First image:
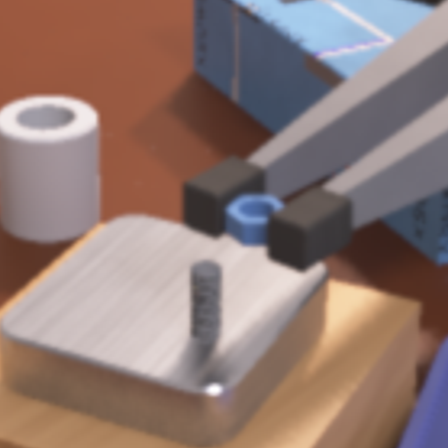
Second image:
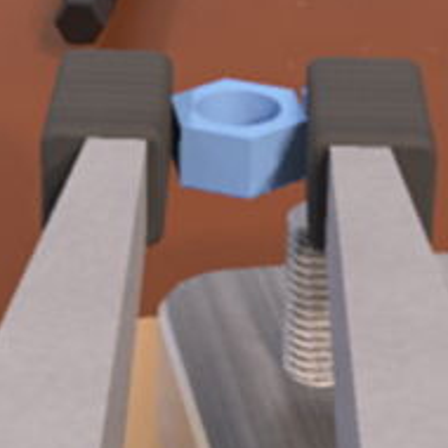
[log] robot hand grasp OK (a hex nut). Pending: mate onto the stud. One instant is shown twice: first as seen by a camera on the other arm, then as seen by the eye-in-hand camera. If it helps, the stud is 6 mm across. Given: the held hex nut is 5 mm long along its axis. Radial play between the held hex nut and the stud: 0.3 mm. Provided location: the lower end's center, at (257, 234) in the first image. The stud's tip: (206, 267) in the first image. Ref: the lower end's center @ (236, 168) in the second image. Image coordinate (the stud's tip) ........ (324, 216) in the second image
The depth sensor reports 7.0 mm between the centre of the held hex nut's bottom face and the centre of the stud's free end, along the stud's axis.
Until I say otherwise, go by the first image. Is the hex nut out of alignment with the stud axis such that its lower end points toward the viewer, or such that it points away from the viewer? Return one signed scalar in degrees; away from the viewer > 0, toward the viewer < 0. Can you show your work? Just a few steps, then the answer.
If it were straight, the hex nut would be seen about 61° from end-on
It's seen about 60° from end-on
Its top leans 61 - 60 = 1° toward the viewer, so its lower end points away from the viewer
Answer: 1
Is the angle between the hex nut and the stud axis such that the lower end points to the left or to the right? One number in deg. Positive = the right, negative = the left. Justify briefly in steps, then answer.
Lower end at (257, 234)
10 mm back along its center line: (257, 184)
If it were straight, that would be at (257, 184)
The difference has a component of 0.7 px to the left
At about 5.65 px/mm, that's 0.7 / 5.65 = 0.1 mm
Its top leans asin(0.1 / 10) = 1° that way, so its lower end points to the right
Answer: 1
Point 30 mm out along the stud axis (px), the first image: (206, 117)
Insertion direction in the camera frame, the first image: [0.02, 0.89, 0.46]
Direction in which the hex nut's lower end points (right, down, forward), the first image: [0.03, 0.88, 0.48]
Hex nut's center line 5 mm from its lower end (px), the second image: (238, 109)
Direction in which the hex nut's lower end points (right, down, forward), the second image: [0.00, 0.95, 0.30]
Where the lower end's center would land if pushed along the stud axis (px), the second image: (235, 248)
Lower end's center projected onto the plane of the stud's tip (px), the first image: (256, 267)
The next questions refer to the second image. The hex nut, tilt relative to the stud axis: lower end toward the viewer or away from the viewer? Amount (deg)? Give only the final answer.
1 deg toward
